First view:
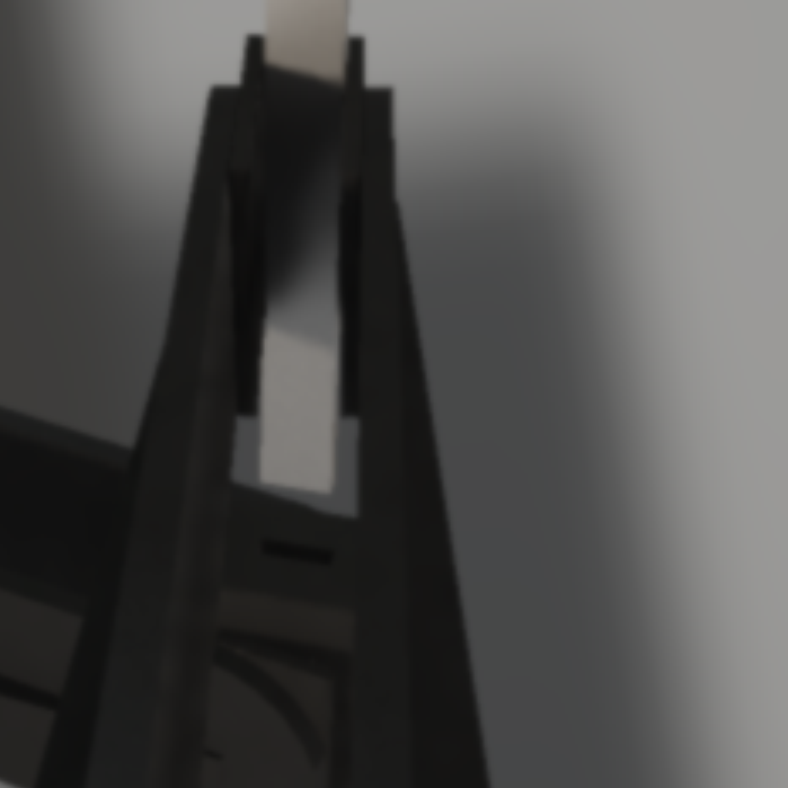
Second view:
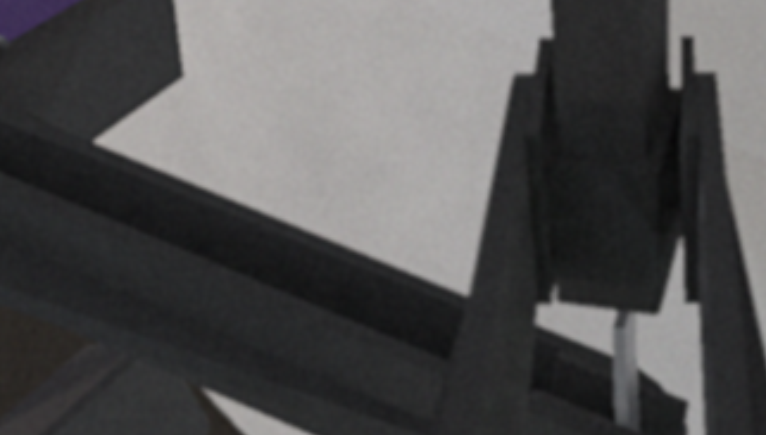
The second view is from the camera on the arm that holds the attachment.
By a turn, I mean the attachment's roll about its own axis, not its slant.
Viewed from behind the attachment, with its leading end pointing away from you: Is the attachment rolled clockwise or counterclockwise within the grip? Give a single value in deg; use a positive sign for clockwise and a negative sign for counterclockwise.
10.8
